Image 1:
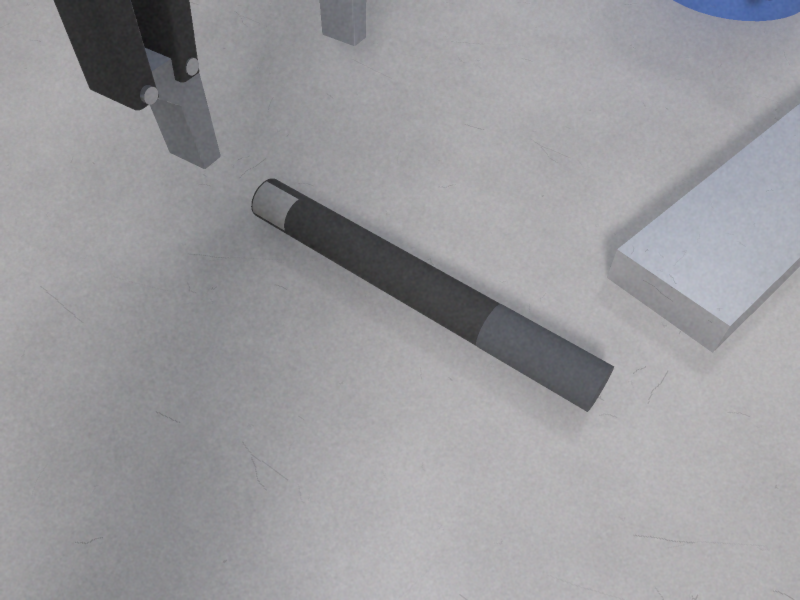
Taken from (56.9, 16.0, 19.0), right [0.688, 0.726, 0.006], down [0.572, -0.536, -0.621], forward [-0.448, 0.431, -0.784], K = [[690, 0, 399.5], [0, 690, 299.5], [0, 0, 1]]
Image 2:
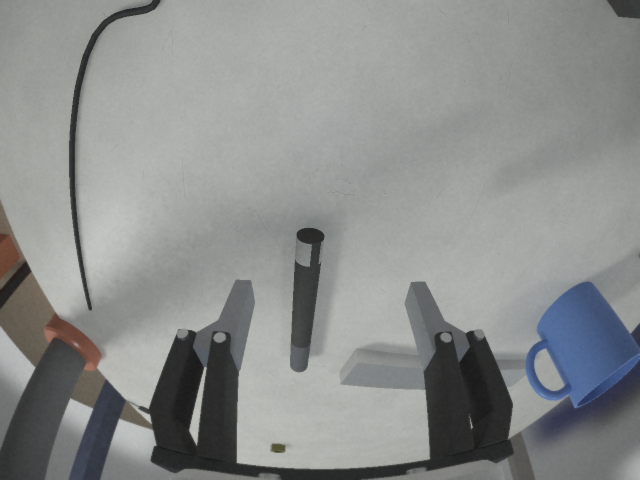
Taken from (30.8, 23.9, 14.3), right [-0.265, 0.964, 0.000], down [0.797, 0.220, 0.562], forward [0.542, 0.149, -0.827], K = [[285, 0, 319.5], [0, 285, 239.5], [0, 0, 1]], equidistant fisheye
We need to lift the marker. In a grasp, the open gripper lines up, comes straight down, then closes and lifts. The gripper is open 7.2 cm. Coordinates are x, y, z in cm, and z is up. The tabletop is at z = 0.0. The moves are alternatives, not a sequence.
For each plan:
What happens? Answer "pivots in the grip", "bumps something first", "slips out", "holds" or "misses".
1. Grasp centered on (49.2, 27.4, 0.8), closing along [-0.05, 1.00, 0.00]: holds
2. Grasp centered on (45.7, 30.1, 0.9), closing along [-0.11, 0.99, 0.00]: bumps something first
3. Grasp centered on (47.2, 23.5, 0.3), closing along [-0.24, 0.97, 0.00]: bumps something first
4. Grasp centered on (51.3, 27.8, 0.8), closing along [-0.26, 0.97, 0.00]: holds
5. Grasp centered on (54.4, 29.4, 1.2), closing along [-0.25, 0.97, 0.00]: bumps something first
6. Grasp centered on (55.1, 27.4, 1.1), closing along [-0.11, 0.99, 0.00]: misses
